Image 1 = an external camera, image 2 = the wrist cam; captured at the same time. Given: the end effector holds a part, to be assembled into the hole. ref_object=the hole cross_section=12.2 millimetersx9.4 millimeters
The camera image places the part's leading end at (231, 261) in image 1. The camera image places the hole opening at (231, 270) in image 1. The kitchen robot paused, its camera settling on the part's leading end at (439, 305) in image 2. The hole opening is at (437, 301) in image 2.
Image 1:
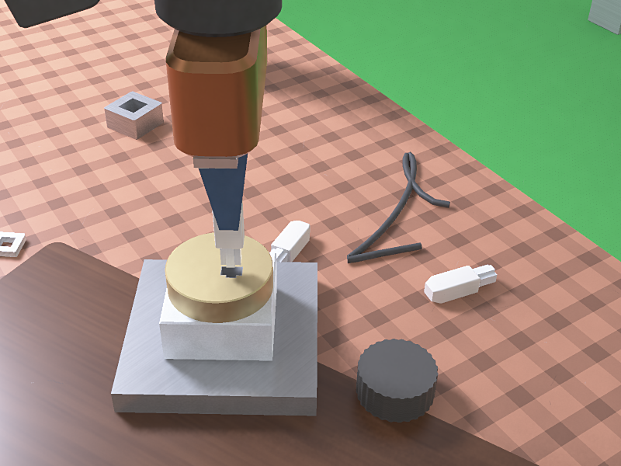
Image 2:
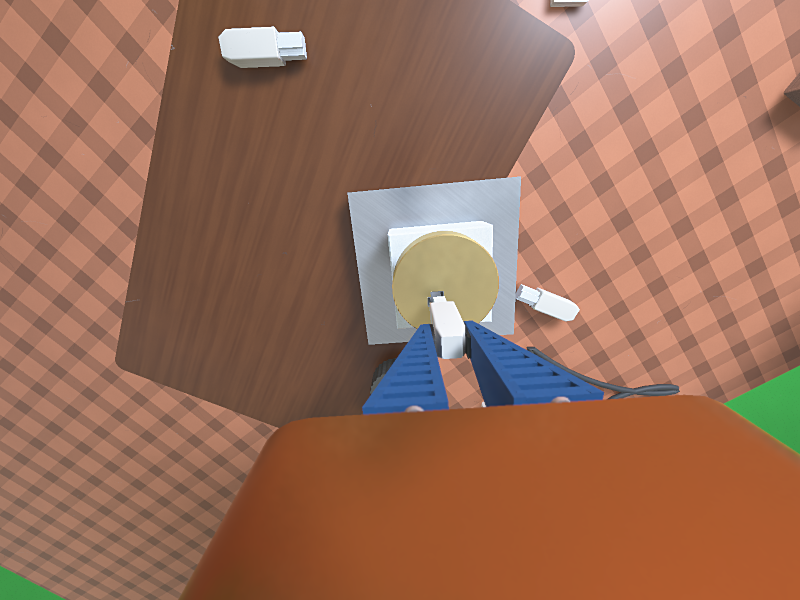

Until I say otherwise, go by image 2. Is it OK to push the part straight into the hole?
Yes. It's lined up and straight, so slide it straight in.
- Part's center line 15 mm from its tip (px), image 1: (230, 241)
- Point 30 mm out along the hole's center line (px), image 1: (229, 231)
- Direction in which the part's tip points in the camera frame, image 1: [-0.01, 0.78, 0.63]
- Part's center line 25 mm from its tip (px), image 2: (444, 323)
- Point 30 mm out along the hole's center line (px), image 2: (443, 321)
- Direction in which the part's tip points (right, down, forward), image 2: [0.02, -0.33, 0.94]
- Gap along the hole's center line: 7 mm
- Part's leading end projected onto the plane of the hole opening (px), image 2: (437, 301)
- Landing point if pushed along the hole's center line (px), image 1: (232, 270)

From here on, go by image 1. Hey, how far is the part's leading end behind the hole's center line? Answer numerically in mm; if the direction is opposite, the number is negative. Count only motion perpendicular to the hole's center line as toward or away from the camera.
0
